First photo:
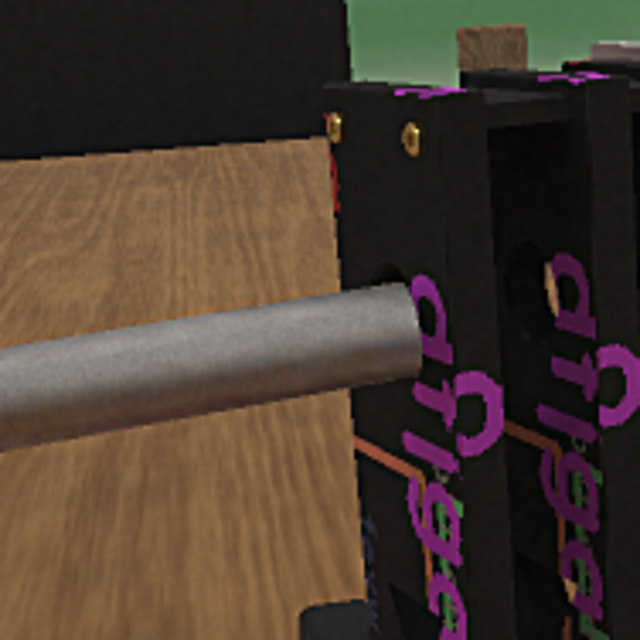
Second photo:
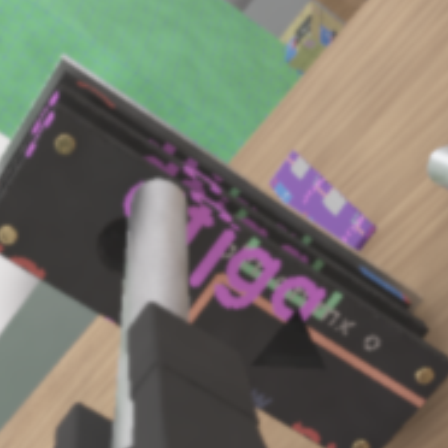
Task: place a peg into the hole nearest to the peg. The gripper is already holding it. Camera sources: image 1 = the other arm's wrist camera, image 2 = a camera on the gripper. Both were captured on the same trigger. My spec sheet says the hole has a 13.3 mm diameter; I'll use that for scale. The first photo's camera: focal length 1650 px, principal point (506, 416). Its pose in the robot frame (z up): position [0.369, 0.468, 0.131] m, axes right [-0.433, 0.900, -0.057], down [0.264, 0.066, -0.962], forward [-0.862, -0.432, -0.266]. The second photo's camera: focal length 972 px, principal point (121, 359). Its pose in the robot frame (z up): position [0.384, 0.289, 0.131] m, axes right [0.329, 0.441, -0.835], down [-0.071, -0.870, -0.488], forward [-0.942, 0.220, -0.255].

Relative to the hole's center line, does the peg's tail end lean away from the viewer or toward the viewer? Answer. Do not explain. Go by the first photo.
Away
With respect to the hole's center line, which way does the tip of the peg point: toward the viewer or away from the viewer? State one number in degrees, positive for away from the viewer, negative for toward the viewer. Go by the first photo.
-10.3
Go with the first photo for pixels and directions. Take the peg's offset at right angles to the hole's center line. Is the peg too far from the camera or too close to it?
Too close to the camera, by 12.0 mm.
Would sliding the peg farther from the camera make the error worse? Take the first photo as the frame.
No
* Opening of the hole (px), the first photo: (393, 316)
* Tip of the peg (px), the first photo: (407, 329)
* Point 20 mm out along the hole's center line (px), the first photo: (250, 340)
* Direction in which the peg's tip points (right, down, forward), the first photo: [0.94, -0.18, 0.29]
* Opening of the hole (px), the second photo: (129, 246)
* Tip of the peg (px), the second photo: (158, 205)
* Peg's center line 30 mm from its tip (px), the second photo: (156, 278)
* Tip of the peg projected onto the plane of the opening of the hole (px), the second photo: (157, 200)
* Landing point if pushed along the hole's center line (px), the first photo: (434, 324)
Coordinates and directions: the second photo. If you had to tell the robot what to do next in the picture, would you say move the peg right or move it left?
I'd say move it left.
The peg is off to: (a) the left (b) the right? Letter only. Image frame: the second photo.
b
